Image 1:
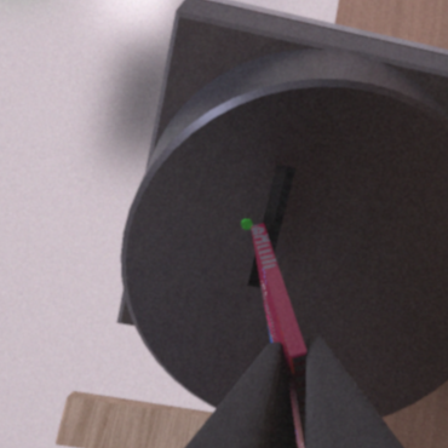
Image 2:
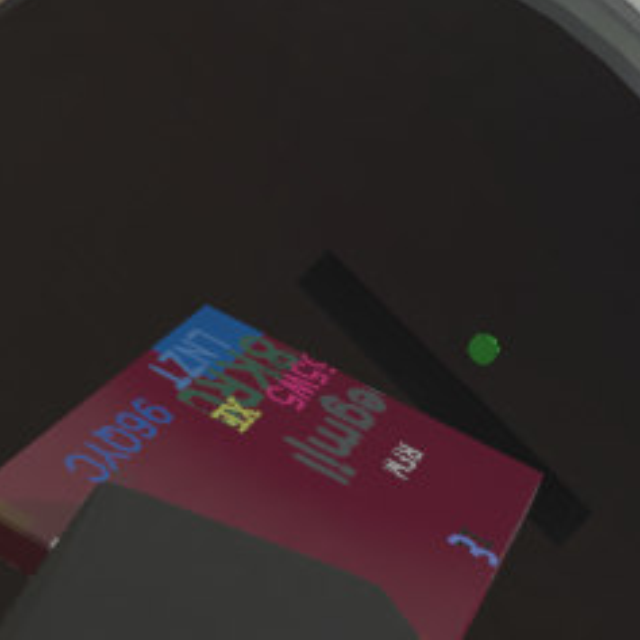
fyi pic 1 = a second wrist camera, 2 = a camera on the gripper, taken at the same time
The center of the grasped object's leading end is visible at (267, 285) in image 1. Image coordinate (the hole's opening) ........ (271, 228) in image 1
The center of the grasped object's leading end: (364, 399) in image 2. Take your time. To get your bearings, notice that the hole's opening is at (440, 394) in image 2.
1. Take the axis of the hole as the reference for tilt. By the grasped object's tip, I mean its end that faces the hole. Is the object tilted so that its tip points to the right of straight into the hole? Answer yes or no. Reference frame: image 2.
yes
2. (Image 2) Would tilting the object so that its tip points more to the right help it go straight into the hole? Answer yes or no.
no
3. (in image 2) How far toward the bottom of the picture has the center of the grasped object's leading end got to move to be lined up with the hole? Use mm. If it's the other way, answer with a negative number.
3
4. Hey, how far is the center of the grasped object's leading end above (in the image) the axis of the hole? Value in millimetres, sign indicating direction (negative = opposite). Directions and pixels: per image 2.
3
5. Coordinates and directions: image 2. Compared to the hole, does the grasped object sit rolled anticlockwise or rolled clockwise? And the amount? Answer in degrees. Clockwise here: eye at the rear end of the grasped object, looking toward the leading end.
21 degrees anticlockwise
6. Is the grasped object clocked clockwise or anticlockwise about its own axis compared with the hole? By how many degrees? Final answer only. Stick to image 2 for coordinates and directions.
21 degrees anticlockwise
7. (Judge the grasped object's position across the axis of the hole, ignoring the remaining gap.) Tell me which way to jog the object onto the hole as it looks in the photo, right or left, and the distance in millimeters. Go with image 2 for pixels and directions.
Right, 3 millimeters
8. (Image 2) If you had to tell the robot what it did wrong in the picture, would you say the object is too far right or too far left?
I'd say it's too far left.
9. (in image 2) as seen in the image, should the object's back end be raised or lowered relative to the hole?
it should be raised.
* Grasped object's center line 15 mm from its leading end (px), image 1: (284, 343)
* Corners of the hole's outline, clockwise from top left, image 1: (276, 164), (296, 168), (265, 288), (247, 285)
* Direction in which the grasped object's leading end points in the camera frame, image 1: [-0.22, -0.31, 0.93]
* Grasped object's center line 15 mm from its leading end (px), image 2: (285, 493)
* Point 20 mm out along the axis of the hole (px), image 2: (391, 473)
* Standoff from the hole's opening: 13 mm
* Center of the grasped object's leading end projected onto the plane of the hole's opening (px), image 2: (399, 355)
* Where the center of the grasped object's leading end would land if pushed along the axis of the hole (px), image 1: (266, 246)
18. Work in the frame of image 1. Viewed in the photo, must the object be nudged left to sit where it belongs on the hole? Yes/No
No
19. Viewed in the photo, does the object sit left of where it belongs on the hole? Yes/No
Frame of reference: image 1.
Yes
